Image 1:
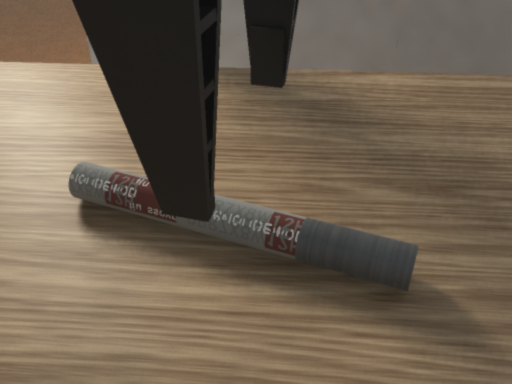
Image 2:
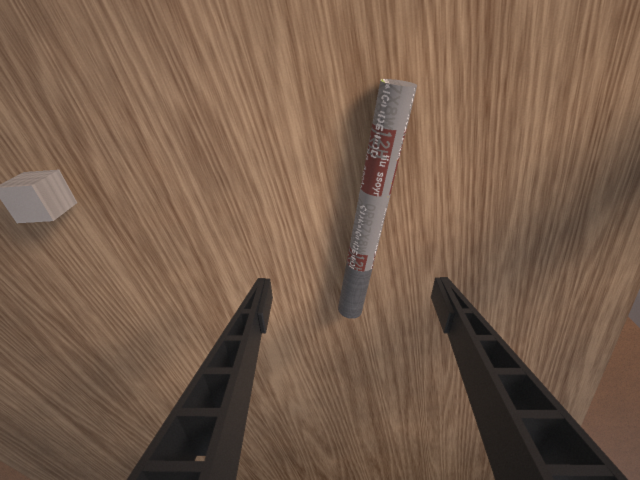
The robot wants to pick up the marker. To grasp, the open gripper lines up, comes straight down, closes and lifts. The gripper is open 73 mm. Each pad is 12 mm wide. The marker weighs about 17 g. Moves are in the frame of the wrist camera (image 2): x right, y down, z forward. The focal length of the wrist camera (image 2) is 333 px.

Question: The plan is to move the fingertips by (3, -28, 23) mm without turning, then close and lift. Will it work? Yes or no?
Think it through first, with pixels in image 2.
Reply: Open fingertips: (284, 227) and (424, 226)
Their height above the table: 18 mm
Way in: clear.
Between the pads: nothing. They close 2 mm short of it.
Answer: No
